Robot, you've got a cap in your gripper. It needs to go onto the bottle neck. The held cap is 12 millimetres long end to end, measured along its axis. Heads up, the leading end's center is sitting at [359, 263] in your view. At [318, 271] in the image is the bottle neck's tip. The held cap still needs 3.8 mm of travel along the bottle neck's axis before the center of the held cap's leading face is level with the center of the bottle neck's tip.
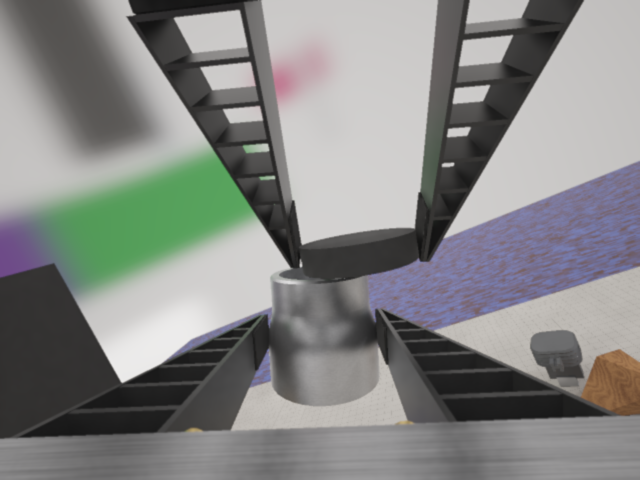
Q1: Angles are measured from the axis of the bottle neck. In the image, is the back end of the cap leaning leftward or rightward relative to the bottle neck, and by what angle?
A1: Leftward, 5.9°
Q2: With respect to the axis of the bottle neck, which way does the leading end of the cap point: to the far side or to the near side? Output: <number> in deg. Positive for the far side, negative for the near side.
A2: 1.2
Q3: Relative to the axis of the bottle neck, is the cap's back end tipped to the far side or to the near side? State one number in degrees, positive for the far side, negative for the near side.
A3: -1.2
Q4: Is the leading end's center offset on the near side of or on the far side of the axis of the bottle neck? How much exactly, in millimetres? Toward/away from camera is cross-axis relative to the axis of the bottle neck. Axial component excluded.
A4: Hard to tell from this view: probably between 14 mm to the near side and 2 mm to the near side. I'd look again from closer, or from another side.
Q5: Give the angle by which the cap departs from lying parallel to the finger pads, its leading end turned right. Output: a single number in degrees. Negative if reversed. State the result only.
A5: 5.9
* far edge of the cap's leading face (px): [356, 255]
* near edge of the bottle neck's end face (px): [315, 281]
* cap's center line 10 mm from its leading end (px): [356, 242]
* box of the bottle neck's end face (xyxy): [271, 263, 365, 281]
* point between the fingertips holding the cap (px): [357, 254]
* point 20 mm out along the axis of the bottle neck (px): [316, 230]
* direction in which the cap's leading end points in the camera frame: [0.16, 0.98, 0.09]
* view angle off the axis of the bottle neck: 79.9°
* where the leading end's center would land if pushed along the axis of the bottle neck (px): [360, 271]
